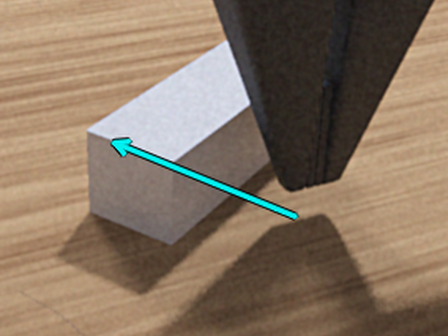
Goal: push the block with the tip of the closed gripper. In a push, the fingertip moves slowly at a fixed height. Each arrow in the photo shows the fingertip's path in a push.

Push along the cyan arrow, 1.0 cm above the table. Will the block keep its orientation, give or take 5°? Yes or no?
No
